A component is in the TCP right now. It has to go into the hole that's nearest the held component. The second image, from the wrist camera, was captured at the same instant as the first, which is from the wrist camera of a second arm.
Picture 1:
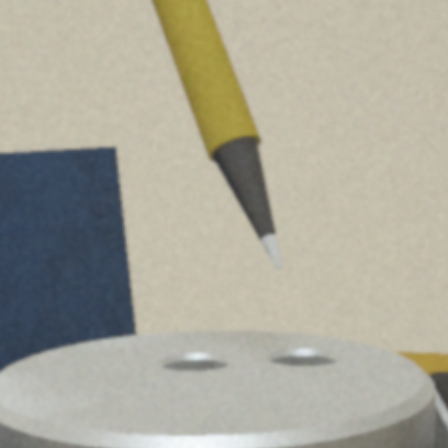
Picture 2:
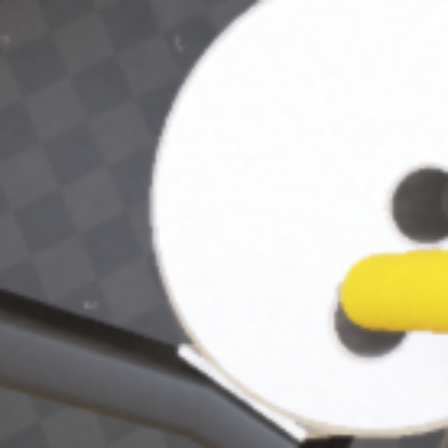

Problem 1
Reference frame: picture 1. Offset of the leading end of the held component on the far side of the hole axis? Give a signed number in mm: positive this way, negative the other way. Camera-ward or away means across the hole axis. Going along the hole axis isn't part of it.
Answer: -4
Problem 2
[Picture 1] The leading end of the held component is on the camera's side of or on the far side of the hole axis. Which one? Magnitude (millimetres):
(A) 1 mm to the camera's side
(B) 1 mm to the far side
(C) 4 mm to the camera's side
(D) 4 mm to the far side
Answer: C
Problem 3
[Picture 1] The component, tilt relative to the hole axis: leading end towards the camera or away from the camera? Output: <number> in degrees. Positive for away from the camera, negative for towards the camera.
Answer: -21
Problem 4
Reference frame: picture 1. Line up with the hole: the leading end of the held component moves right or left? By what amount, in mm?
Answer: Right, 3 mm
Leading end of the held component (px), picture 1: x=279, y=269
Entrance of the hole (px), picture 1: x=303, y=357
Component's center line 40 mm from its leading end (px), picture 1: x=195, y=44
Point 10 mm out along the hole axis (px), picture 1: x=302, y=292
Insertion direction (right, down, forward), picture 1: [0.03, 1.00, 0.06]
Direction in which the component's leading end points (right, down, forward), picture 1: [0.30, 0.89, -0.33]
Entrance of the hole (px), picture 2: x=370, y=319
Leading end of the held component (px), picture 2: x=335, y=290
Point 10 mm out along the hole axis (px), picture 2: x=351, y=326
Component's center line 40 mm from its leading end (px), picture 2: x=425, y=290
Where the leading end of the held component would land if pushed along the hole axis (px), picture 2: x=363, y=283
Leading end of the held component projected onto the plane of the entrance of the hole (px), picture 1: x=282, y=362
